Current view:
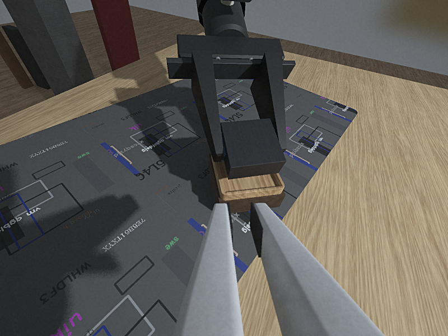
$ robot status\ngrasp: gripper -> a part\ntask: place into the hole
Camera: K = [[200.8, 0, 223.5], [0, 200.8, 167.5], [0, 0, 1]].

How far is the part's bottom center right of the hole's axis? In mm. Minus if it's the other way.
-1.5
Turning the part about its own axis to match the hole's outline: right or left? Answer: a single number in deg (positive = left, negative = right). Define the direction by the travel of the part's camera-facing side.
0
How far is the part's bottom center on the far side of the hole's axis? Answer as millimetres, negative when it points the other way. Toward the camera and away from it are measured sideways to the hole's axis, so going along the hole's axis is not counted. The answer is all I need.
-1.2
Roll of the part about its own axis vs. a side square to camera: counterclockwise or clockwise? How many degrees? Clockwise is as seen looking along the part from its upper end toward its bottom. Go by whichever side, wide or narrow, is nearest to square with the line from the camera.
Counterclockwise, 29°
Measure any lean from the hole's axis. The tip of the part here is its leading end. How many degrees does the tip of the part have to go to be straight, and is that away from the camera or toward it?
13°, toward the camera
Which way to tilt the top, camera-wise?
Away from the camera.
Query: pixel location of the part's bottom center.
[247, 154]
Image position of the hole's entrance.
[246, 166]
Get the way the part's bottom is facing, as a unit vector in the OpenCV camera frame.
[-0.08, 0.49, 0.87]
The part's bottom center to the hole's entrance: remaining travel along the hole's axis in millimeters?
17.5 mm
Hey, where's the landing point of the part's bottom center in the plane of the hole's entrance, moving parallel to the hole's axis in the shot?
[244, 167]
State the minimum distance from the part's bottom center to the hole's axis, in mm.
1.9 mm
